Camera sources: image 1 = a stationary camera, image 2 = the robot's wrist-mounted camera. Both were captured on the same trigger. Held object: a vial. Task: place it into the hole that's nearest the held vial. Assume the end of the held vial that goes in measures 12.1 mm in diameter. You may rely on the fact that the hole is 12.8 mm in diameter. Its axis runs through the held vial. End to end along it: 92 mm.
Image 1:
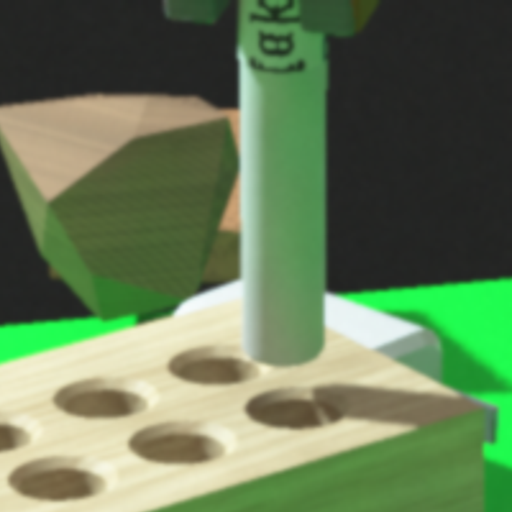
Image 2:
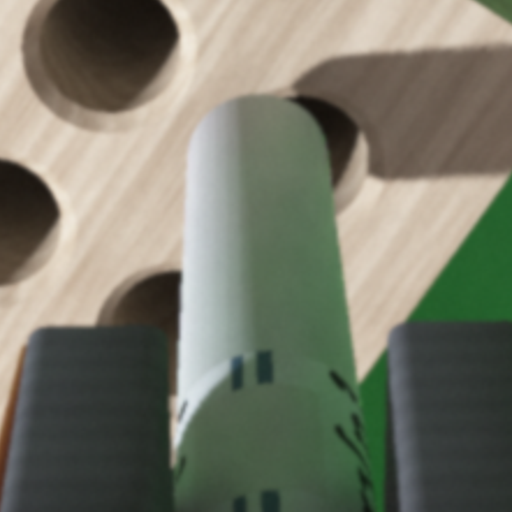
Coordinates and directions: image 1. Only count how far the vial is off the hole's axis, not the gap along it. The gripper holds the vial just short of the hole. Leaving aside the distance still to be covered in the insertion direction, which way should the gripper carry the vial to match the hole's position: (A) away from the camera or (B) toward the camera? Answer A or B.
B
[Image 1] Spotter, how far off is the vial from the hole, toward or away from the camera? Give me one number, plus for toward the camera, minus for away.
-5.1 mm
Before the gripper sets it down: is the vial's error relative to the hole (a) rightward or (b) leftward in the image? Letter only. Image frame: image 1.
b
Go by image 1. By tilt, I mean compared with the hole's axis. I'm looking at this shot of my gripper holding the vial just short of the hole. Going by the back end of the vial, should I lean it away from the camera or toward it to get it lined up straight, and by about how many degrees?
Away from the camera, 2°
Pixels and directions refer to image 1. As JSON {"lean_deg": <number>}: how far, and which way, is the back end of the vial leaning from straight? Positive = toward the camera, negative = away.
{"lean_deg": 2}
